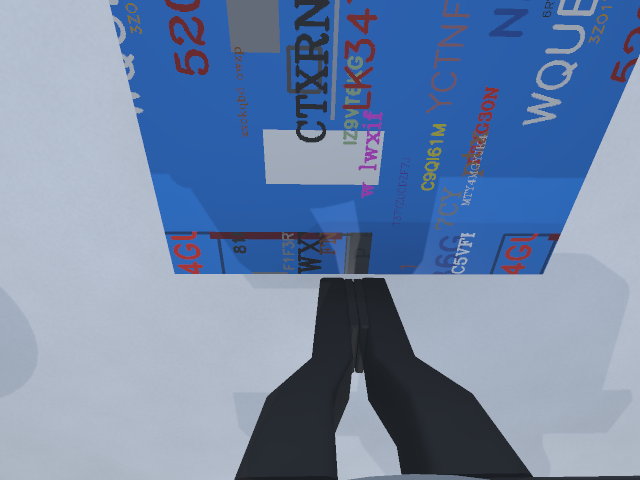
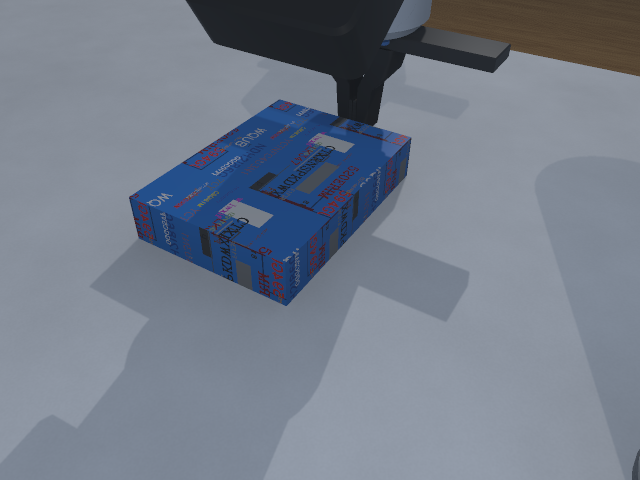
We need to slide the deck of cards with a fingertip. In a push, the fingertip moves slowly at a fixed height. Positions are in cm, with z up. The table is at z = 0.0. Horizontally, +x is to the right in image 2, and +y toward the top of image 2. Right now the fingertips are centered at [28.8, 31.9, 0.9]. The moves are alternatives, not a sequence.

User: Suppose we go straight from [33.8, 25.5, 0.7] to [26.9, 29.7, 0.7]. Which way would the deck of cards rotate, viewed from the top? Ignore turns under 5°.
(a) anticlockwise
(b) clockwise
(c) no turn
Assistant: a

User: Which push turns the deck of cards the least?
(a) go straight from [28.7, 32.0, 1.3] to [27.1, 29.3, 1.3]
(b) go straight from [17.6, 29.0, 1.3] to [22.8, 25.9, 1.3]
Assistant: (a)

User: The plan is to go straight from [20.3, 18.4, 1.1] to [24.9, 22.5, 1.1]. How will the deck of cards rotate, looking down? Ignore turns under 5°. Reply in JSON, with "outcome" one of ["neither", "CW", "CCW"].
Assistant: {"outcome": "CCW"}

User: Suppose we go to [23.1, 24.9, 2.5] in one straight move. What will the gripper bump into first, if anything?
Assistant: The deck of cards

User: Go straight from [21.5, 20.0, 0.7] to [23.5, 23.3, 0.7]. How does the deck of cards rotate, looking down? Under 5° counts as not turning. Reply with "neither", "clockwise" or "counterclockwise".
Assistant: neither

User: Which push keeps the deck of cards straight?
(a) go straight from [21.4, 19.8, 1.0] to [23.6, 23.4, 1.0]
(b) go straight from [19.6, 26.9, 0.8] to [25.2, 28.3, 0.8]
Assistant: (a)

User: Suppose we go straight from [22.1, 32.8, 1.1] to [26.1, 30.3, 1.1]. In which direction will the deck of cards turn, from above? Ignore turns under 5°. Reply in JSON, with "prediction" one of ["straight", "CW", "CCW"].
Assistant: {"prediction": "CW"}

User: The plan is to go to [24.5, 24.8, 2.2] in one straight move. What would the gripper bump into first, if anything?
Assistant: The deck of cards

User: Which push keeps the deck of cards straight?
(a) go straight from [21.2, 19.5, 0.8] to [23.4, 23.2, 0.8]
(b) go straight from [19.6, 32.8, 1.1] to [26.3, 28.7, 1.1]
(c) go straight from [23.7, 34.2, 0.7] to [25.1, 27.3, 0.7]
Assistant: (a)

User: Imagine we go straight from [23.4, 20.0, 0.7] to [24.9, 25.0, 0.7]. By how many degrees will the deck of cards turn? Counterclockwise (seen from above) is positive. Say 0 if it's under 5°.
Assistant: 0
